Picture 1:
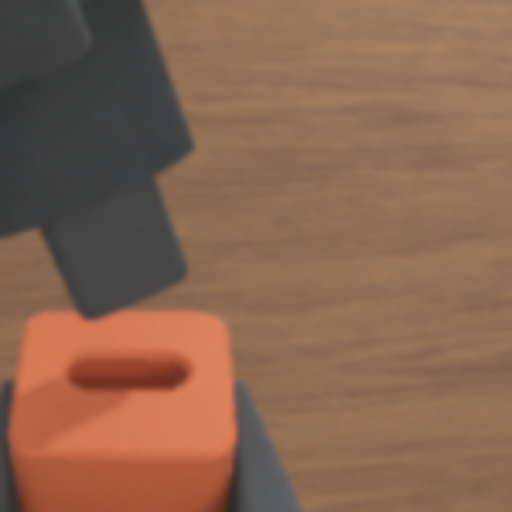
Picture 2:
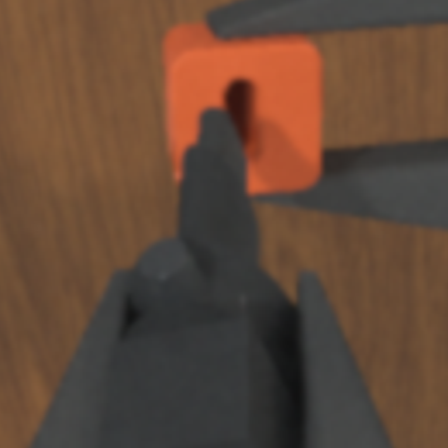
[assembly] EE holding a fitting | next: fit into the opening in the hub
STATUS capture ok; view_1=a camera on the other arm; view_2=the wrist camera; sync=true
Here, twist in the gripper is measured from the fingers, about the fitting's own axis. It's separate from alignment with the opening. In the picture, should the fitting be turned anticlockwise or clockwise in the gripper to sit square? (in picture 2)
clockwise
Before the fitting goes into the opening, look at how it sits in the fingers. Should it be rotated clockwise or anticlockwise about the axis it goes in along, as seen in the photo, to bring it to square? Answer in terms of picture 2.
It should be rotated clockwise.
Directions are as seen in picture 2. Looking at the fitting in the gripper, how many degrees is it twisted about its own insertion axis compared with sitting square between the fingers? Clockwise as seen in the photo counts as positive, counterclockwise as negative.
-18°
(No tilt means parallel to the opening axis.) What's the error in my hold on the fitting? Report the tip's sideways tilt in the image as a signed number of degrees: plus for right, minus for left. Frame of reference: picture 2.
15°
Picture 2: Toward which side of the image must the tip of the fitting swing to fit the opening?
Left
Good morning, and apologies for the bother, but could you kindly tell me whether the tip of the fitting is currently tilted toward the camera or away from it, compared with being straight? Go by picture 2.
Toward
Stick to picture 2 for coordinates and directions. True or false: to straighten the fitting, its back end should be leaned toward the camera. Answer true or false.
true
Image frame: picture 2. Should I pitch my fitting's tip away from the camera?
Yes.
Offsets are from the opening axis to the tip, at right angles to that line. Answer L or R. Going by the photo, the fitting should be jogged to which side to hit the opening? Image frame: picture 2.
R
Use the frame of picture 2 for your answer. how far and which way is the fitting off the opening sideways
4 mm left
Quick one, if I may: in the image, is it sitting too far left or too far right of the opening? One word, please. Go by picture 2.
left
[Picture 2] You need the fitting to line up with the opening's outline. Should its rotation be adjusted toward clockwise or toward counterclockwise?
It should be adjusted toward clockwise.
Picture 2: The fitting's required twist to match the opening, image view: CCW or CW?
CW
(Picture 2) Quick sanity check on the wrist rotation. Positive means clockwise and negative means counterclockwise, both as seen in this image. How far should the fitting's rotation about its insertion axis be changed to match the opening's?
18°
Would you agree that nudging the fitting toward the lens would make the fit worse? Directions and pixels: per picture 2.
Yes
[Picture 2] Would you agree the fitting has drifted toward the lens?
Yes
